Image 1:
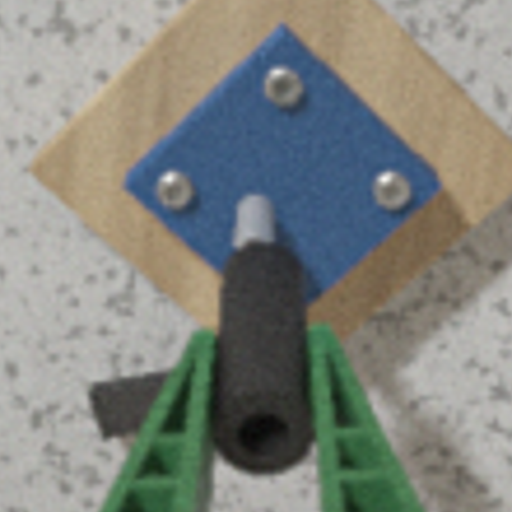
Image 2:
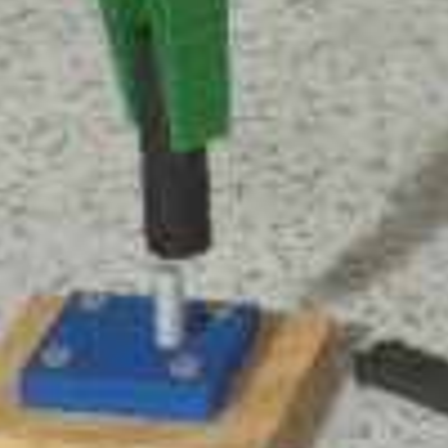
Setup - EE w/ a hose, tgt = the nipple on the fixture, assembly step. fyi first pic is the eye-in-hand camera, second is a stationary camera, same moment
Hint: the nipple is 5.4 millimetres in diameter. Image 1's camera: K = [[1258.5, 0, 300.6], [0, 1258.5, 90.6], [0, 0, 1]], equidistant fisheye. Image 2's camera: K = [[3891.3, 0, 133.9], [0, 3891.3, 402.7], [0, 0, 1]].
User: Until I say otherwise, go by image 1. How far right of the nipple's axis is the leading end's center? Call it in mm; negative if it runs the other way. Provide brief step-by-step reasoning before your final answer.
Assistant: Leading end at (262, 278), nipple at (254, 251)
Gap along the axis ≈ 2.7 mm
Pushed straight on, it lands at (262, 269)
Its miss has a component of 7.8 px right
Scale that way ≈ 7.29 px/mm
Offset = 7.8 / 7.29 = 1.1 mm
Answer: 1.1
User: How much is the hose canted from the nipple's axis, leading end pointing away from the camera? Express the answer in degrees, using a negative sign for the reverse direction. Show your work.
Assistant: Leading end at (262, 278)
30 mm back along its center line: (263, 393)
If it were straight, that would be at (261, 393)
The difference has a component of 0.2 px away from the camera
At about 7.41 px/mm, that's 0.2 / 7.41 = 0.0 mm
Its rear end leans asin(0.0 / 30) = 0° that way
Answer: 0
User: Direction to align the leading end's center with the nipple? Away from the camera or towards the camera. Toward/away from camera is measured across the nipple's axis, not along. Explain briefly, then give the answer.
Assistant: Image 1: leading end at (262, 278), nipple at (254, 251)
Image 2: leading end at (178, 246), nipple at (167, 267)
Let g be the gap along the axis, d the offset away from image 1's camera, and s the offset to the right in image 1
s ≈ 1.1 mm
In image 1 it looks 3.7 mm out along the axis: 0.42 g + 0.91 d - 0.01 s = 3.7
In image 2 it looks 3.4 mm out along the axis: 0.91 g + 0.2 d + 0.37 s = 3.4
Solving: g = 2.7 mm, d = 2.8 mm
Answer: towards
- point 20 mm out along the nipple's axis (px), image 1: (253, 319)
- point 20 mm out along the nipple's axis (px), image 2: (162, 157)
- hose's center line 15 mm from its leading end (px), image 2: (174, 163)
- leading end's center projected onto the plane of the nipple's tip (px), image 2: (179, 261)
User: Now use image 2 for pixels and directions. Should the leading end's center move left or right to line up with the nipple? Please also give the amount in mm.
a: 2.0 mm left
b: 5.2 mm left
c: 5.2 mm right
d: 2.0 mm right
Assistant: a
